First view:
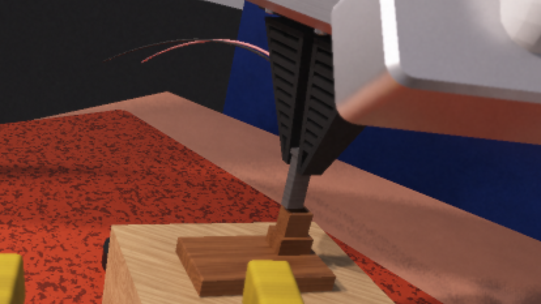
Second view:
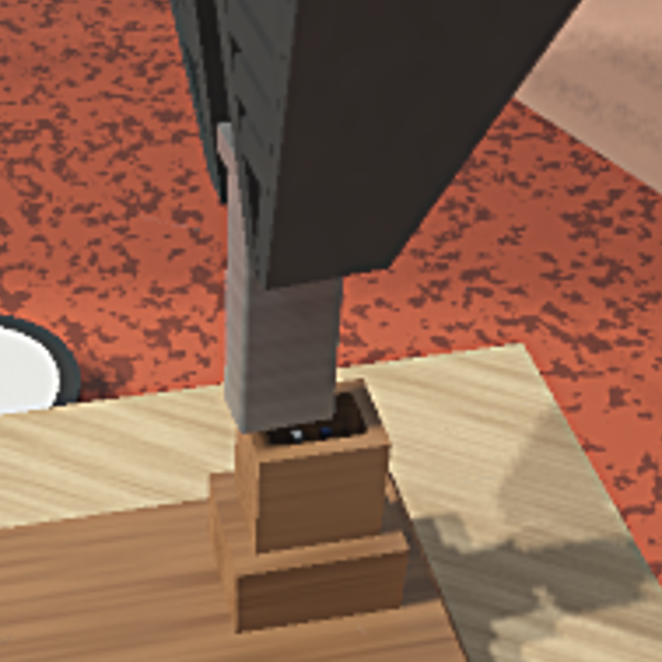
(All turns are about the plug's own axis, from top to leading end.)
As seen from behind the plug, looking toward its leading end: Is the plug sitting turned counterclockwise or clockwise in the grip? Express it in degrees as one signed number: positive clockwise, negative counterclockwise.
0
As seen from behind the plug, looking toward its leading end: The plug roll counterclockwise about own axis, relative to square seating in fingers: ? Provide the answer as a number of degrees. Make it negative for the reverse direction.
0
